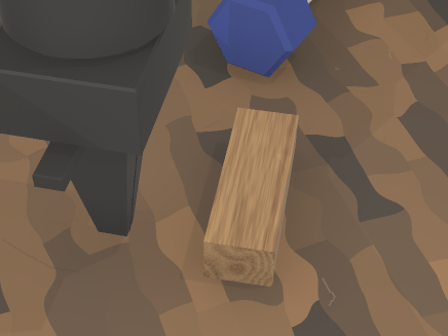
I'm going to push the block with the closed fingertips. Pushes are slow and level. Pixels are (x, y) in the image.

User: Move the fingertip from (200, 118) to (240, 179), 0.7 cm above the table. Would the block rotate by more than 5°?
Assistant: Yes
